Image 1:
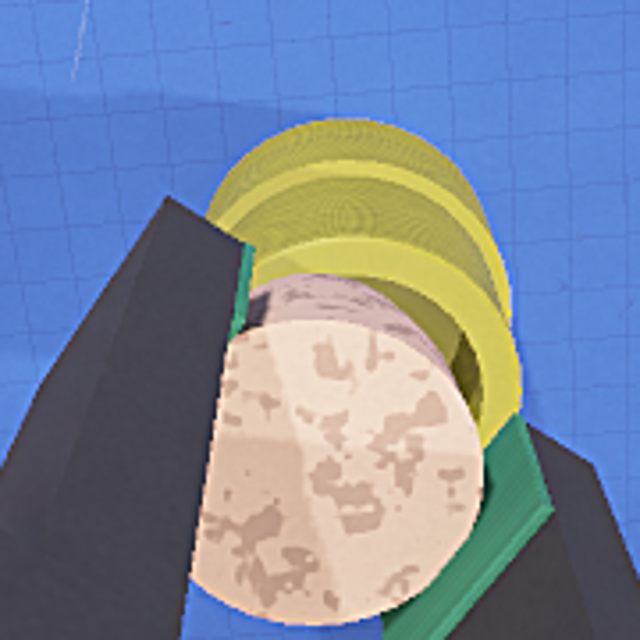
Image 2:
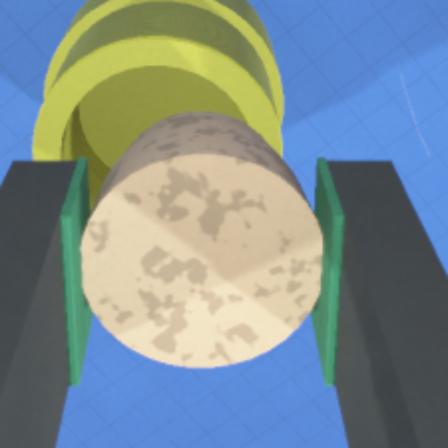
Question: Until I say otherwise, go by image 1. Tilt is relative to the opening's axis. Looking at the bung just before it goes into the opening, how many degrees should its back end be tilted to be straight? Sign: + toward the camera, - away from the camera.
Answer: -2°
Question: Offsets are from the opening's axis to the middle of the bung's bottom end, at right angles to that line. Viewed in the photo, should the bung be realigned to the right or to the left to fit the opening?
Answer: Right
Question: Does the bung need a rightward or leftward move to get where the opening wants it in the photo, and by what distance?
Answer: Rightward, 4 mm
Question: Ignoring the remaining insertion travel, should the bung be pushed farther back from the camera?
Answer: Yes.
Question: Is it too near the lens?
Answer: Yes
